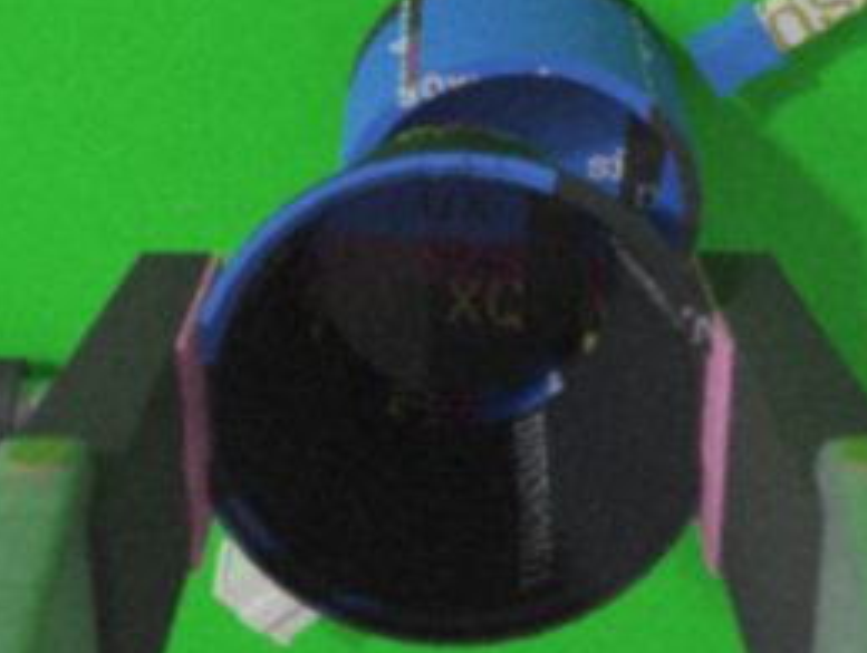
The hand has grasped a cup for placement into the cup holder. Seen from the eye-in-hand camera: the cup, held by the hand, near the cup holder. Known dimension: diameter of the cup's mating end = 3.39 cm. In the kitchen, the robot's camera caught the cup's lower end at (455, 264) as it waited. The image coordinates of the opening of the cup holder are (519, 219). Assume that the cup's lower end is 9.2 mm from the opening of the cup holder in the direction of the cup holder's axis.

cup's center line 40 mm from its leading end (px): (455, 406)
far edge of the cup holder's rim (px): (522, 350)
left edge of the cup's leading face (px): (311, 270)
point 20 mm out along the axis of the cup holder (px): (526, 316)
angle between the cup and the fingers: 0°
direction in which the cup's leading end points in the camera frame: [0.00, -0.36, 0.93]
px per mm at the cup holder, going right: 8.2
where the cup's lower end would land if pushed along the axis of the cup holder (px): (454, 222)
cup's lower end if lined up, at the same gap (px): (522, 262)
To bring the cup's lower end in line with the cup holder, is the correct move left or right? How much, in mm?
right, 7.9 mm
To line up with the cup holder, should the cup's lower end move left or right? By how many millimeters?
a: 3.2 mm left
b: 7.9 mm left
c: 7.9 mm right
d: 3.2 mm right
c
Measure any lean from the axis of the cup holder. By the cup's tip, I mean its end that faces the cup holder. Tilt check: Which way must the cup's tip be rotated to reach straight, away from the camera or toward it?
The tip must be rotated 14° toward the camera.
